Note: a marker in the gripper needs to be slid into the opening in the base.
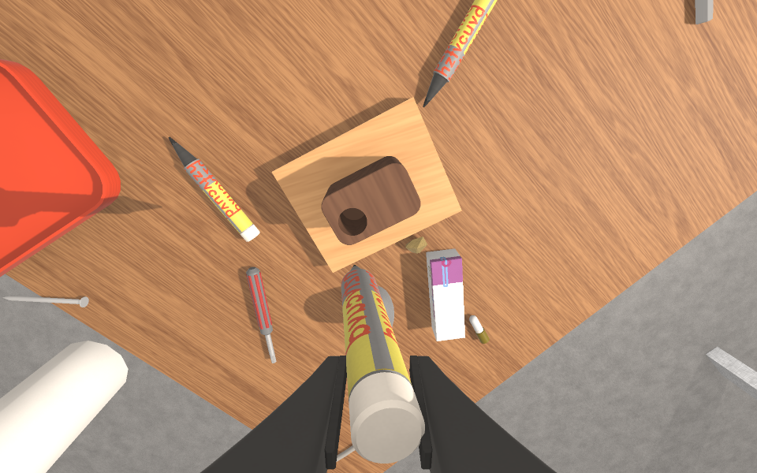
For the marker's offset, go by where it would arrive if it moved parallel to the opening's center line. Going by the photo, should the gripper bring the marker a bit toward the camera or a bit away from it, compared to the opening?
A bit away from the camera, 3 mm.

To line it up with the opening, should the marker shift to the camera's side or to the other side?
the other side

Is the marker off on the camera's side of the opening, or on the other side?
the camera's side

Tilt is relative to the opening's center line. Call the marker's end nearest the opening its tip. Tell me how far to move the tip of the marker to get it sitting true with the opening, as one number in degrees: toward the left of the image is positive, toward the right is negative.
-4°

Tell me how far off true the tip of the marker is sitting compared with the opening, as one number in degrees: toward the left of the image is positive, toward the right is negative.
4°

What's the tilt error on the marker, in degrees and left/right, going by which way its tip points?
4° left

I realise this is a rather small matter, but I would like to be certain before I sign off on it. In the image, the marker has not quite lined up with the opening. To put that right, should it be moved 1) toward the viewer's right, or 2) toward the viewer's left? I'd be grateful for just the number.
2

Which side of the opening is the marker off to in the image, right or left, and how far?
Right, 3 mm

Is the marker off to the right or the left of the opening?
It's off to the right.

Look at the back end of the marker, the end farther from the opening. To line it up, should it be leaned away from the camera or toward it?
Away
